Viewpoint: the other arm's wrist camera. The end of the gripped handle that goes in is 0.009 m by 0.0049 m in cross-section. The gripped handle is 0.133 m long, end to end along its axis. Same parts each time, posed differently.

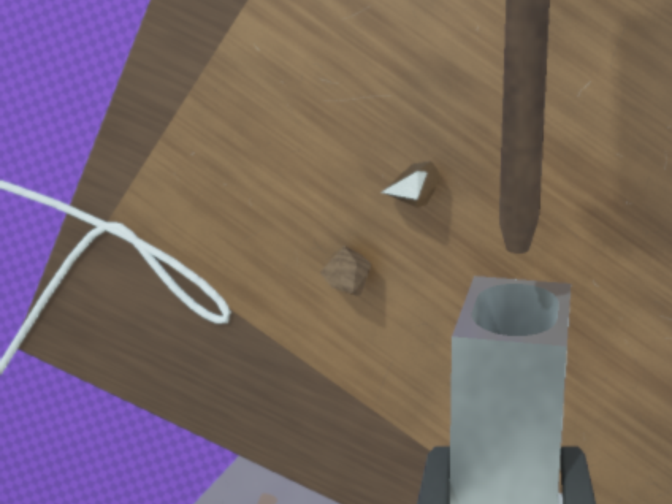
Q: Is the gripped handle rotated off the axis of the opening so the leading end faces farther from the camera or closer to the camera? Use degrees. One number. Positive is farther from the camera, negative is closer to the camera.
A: 0
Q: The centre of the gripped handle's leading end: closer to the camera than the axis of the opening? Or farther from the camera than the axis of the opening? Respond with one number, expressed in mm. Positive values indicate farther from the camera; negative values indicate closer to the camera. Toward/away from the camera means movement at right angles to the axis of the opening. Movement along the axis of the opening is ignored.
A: 0.0
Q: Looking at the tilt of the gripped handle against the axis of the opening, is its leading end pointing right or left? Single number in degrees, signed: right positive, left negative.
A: 0
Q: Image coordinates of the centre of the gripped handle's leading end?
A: (518, 245)
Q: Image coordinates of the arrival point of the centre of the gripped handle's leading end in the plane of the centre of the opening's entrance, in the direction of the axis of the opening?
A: (516, 308)
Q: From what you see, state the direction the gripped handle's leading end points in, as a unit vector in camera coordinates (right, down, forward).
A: [-0.03, 0.96, 0.27]

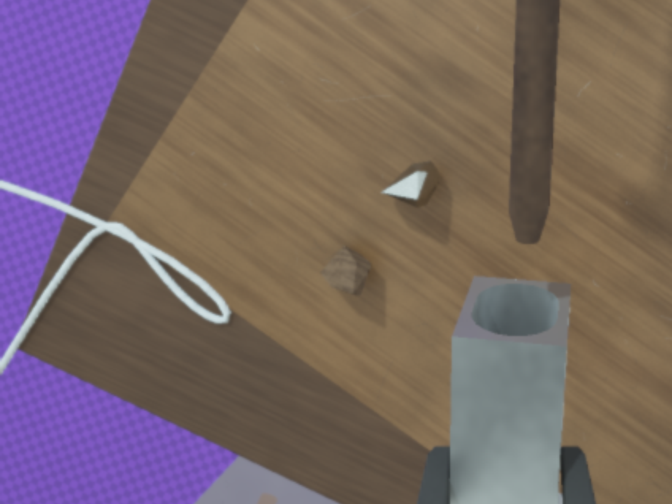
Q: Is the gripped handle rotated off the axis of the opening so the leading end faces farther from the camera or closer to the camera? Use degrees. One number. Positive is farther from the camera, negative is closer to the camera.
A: 0
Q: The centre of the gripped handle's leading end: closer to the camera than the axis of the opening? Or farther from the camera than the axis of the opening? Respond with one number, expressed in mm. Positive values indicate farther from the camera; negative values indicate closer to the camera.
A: -1.0
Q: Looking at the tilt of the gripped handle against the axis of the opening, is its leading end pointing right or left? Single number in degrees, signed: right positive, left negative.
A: 0
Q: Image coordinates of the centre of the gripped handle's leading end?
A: (528, 236)
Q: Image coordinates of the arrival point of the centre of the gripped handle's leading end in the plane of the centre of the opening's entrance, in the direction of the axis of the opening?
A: (525, 311)
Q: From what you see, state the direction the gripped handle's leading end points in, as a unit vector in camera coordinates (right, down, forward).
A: [-0.03, 0.96, 0.27]

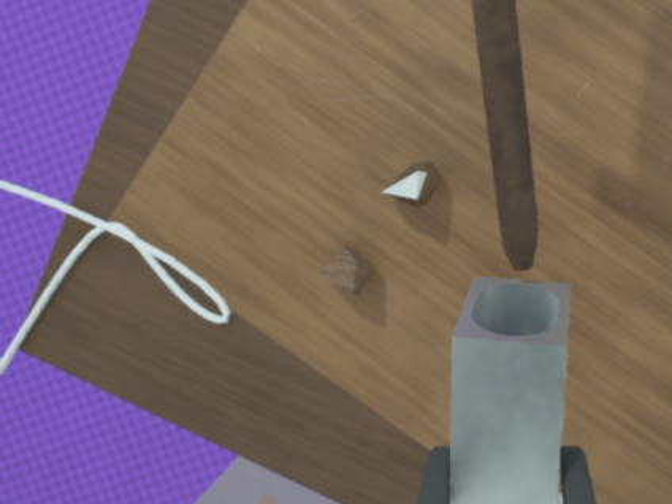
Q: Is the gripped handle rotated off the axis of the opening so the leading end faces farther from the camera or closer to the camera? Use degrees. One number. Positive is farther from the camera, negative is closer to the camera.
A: 9
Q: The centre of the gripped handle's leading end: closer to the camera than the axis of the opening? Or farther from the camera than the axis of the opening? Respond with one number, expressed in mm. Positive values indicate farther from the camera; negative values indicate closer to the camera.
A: 8.8
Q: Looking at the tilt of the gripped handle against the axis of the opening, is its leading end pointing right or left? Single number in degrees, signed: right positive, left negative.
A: 8
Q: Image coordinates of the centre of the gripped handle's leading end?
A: (523, 260)
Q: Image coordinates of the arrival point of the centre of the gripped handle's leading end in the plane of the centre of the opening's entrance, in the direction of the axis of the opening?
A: (522, 280)
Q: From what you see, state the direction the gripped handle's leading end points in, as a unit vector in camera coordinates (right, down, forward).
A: [0.11, 0.91, 0.41]

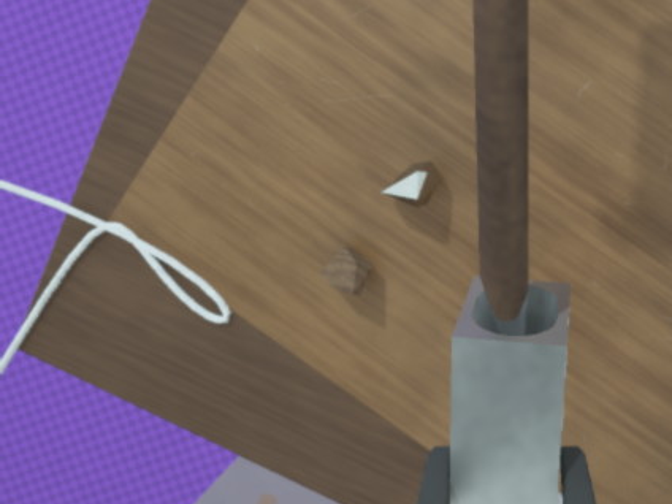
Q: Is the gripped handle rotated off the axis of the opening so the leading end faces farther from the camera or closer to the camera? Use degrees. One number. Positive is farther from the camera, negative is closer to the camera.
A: 4
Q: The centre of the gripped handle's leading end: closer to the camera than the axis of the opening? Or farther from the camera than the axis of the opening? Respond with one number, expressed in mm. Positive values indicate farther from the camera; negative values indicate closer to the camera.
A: -5.0
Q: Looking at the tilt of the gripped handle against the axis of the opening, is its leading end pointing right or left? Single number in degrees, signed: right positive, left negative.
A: 2
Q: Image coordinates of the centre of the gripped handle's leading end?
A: (503, 309)
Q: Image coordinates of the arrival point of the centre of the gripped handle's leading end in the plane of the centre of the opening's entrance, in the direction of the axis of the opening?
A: (503, 325)
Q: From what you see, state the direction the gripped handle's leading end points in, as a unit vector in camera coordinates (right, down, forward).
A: [0.01, 0.94, 0.35]

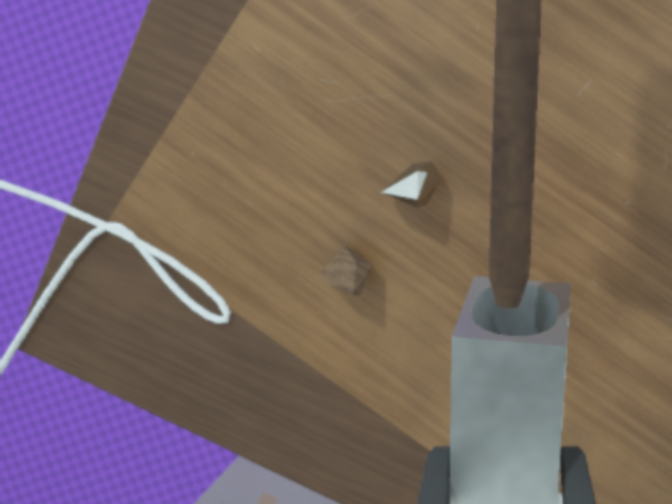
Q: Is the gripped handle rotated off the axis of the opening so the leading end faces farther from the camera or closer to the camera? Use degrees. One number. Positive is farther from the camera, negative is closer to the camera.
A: 0
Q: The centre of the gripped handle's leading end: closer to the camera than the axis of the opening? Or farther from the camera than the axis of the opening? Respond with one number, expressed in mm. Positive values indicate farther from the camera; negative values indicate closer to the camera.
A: -5.8
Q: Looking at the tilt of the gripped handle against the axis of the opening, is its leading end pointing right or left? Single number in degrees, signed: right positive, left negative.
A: 0
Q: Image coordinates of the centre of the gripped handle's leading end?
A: (508, 298)
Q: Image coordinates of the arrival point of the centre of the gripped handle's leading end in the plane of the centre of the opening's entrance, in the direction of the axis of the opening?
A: (507, 328)
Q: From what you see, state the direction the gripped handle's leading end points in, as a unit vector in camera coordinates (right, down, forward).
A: [-0.03, 0.96, 0.28]

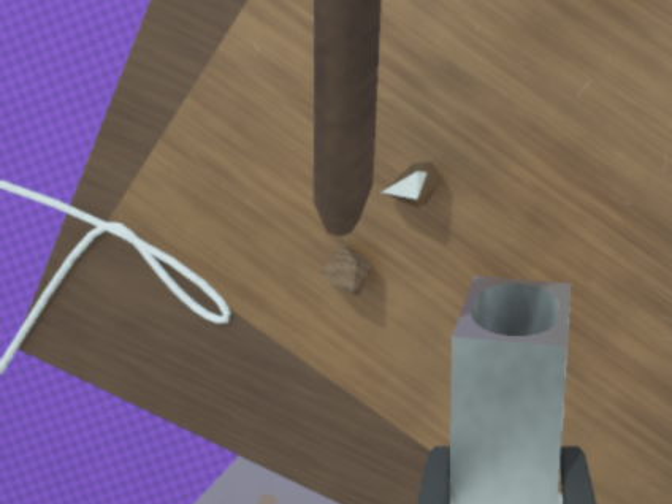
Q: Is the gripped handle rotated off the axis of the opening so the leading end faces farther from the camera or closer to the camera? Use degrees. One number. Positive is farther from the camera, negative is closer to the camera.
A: 12
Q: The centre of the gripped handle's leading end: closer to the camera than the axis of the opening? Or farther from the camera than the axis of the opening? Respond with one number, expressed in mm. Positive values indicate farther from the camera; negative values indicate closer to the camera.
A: -12.2
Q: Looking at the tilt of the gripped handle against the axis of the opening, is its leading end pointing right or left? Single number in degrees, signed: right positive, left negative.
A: -4
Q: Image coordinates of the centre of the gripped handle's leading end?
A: (343, 222)
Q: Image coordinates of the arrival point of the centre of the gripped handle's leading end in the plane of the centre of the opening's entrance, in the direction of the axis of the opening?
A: (346, 357)
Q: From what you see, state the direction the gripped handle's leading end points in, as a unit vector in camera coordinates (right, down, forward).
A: [-0.12, 0.88, 0.46]

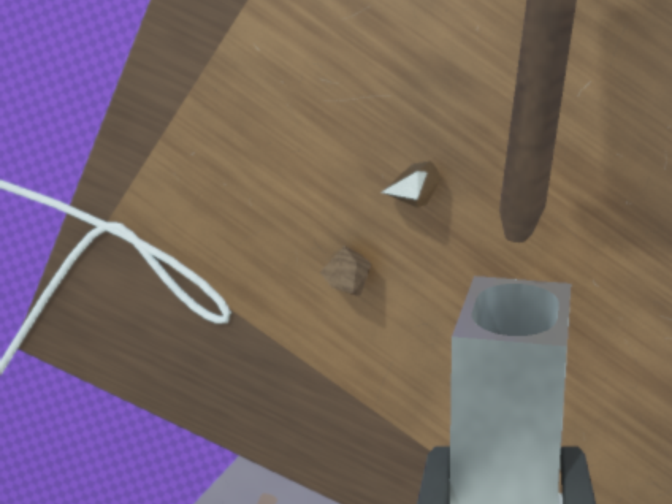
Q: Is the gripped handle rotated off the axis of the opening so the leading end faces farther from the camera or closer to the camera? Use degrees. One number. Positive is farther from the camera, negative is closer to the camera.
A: 2
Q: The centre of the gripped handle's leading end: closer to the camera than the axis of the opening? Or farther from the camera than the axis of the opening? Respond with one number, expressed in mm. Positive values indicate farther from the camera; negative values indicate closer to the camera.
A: 5.2
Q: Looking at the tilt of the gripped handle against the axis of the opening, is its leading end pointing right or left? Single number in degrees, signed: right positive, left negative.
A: -5
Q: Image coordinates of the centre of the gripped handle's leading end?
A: (518, 235)
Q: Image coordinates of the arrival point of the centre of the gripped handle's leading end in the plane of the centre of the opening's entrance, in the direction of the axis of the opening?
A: (516, 291)
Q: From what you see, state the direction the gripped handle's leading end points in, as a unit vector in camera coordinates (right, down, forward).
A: [-0.12, 0.94, 0.31]

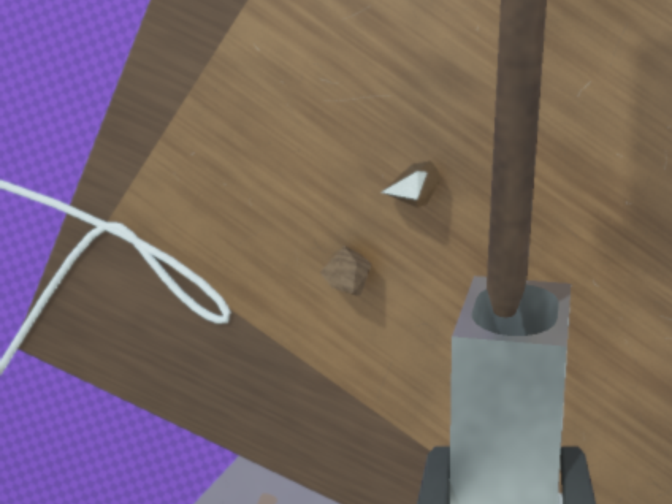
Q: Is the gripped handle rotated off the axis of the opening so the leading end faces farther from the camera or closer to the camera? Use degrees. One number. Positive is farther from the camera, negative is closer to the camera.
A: 4
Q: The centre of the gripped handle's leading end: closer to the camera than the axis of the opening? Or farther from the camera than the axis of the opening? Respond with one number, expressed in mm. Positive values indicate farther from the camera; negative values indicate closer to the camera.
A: -1.4
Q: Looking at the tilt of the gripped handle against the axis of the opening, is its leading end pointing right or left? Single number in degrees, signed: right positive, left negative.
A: -1
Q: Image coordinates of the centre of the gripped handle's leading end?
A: (505, 306)
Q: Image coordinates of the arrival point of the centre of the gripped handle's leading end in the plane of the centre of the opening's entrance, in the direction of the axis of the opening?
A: (505, 312)
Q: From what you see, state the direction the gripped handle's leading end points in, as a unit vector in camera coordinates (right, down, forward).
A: [-0.05, 0.94, 0.34]
